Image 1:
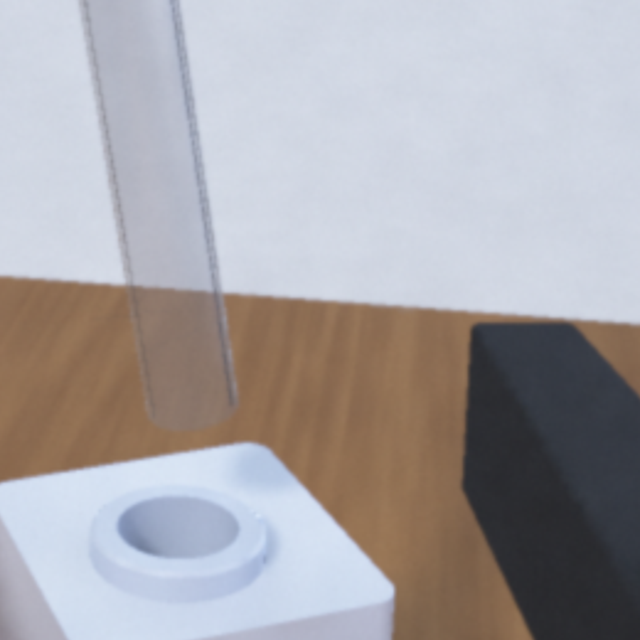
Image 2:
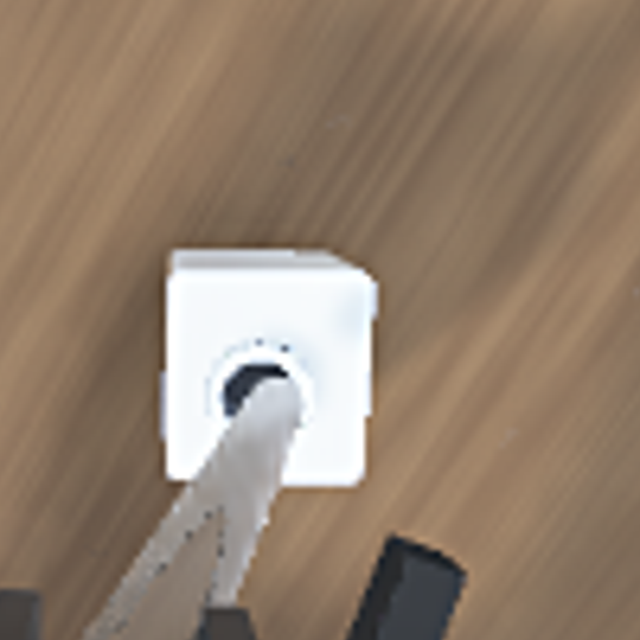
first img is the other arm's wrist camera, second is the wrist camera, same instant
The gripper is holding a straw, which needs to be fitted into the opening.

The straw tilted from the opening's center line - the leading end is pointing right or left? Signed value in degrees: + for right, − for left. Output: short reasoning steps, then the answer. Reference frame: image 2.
Leading end at [276, 407]
50 mm back along its center line: [243, 471]
If it were straight, that would be at [310, 477]
The difference has a component of 66.8 px left
At about 8.33 px/mm, that's 66.8 / 8.33 = 8.0 mm
Its back end leans asin(8.0 / 50) = 9° that way, so its leading end points right
Answer: 9
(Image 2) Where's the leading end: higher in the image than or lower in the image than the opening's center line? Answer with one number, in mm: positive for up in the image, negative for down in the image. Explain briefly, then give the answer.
Leading end at [276, 407], opening at [259, 398]
Gap along the axis ≈ 12.7 mm
Pushed straight in, it lands at [270, 394]
Its miss has a component of 4.6 px up in the image
Scale that way ≈ 6.16 px/mm
Offset = 4.6 / 6.16 = 0.7 mm
Answer: 0.7
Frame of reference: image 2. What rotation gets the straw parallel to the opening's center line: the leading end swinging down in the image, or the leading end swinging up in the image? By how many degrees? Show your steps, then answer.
Leading end at [276, 407]
50 mm back along its center line: [243, 471]
If it were straight, that would be at [310, 477]
The difference has a component of 5.5 px up in the image
At about 8.18 px/mm, that's 5.5 / 8.18 = 0.7 mm
Its back end leans asin(0.7 / 50) = 1° that way, so its leading end points down in the image
Answer: up, 1°
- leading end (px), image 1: [192, 407]
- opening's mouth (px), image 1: [178, 526]
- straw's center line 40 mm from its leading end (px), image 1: [133, 27]
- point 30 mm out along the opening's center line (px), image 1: [182, 250]
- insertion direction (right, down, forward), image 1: [0.00, 0.96, 0.29]
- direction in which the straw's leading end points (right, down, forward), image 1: [0.16, 0.93, 0.33]
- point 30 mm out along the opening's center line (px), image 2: [274, 433]
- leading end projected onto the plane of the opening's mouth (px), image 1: [190, 520]
